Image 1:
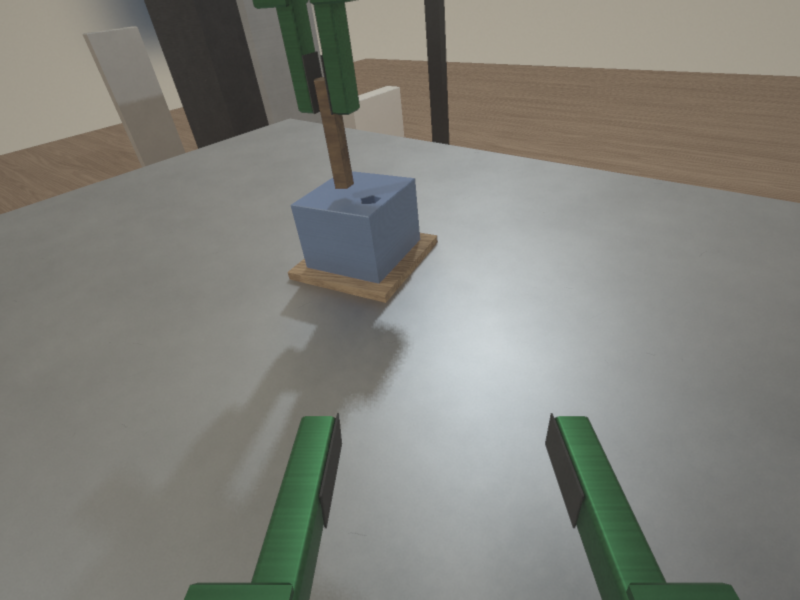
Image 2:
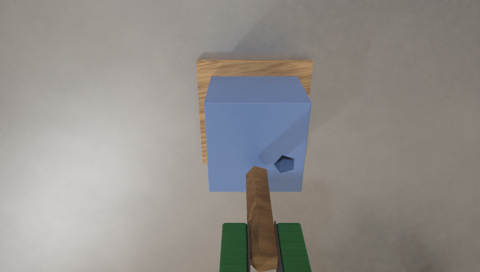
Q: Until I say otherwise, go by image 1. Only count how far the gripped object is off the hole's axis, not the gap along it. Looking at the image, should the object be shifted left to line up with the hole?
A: No

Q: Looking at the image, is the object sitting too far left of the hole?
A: Yes

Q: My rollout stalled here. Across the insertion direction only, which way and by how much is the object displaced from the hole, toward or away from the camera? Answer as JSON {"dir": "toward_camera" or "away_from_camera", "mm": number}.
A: {"dir": "away_from_camera", "mm": 8.9}

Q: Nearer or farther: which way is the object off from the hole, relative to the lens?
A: Farther
